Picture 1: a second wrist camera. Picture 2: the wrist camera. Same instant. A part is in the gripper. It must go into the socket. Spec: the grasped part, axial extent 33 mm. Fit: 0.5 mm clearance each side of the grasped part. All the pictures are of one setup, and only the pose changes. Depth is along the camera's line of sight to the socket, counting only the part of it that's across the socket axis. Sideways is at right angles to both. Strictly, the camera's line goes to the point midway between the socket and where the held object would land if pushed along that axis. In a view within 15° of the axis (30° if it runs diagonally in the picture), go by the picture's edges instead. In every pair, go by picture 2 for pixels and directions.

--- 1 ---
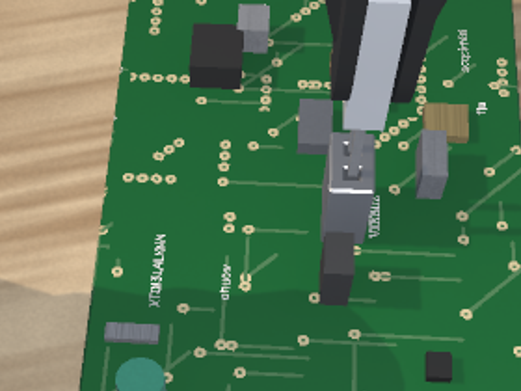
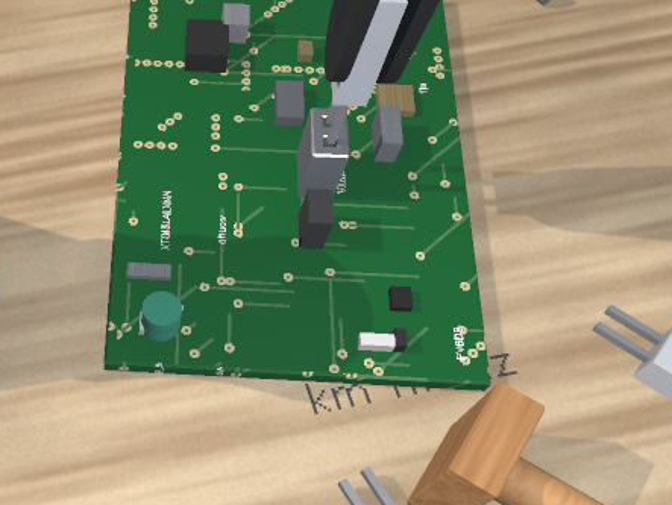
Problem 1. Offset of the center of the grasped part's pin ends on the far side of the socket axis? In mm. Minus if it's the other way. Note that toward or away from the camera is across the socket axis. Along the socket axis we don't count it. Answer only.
0.0

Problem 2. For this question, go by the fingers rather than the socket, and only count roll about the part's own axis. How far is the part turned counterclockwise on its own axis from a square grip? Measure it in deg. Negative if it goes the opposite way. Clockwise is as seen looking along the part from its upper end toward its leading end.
0

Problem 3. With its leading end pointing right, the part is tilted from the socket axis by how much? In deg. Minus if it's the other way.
0

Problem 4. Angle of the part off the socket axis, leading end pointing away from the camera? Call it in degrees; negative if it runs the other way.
0

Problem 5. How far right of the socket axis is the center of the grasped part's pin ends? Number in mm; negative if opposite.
0.0

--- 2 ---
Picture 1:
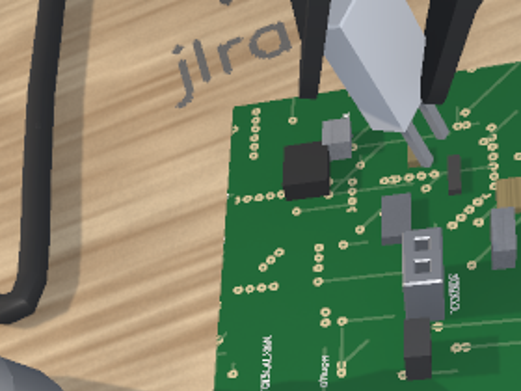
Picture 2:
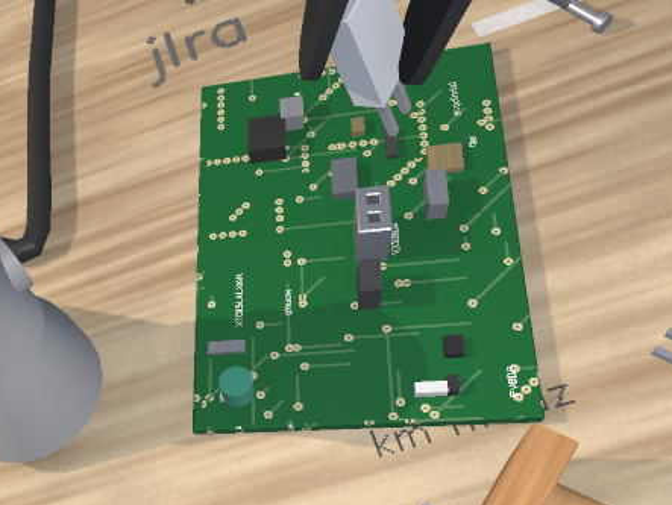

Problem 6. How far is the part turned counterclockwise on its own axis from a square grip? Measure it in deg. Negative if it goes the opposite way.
-31

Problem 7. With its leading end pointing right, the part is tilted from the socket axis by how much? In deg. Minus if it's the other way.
+20

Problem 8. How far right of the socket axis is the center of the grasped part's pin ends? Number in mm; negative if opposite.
+3.1

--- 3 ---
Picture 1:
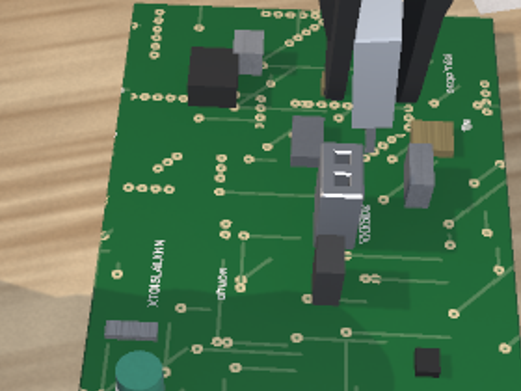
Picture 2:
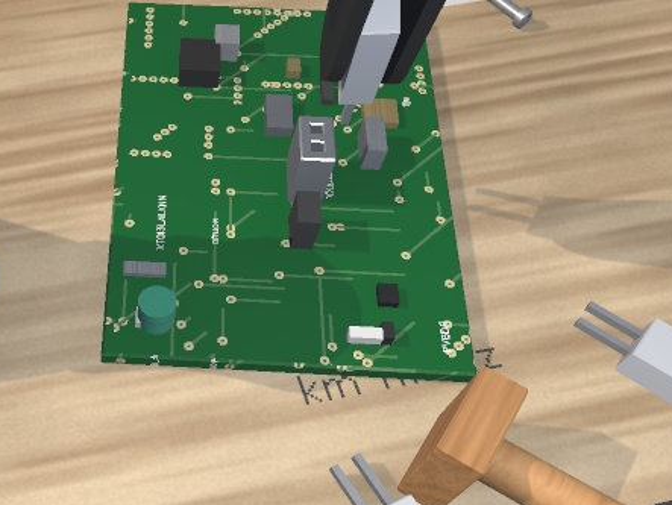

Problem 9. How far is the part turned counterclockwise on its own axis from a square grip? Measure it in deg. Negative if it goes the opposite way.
+1

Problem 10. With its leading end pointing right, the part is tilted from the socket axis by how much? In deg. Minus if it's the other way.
+1

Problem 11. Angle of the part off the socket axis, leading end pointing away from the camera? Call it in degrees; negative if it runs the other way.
+21

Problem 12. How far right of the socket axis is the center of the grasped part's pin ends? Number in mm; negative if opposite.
+3.4
